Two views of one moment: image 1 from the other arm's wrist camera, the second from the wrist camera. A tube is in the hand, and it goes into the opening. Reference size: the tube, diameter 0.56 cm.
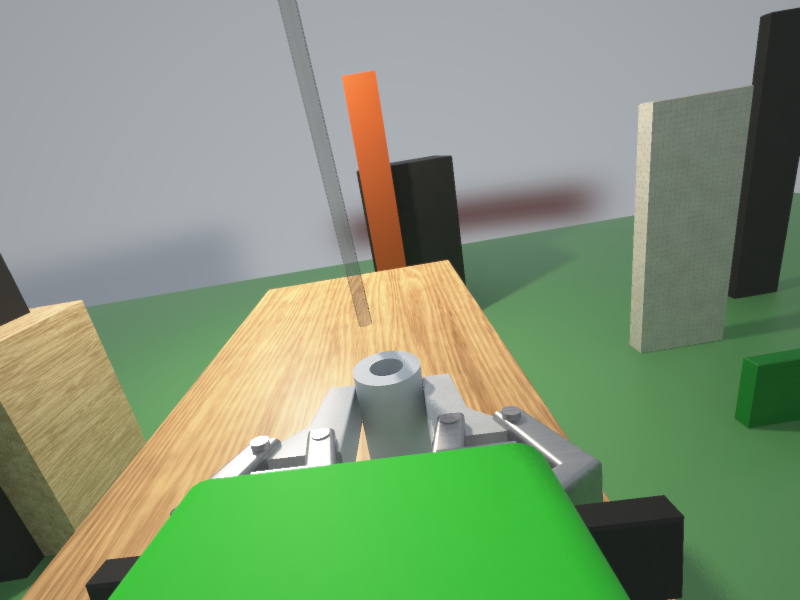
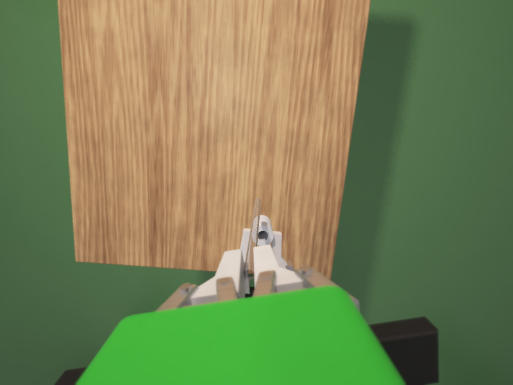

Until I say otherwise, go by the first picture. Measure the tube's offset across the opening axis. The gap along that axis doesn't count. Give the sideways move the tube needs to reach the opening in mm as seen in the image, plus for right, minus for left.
+5 mm

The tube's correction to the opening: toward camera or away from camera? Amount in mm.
Toward camera, 37 mm.

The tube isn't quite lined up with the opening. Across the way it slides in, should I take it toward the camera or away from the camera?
toward

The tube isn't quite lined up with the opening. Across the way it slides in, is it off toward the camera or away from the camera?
away

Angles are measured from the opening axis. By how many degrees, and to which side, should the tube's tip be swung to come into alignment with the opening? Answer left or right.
3 degrees, left
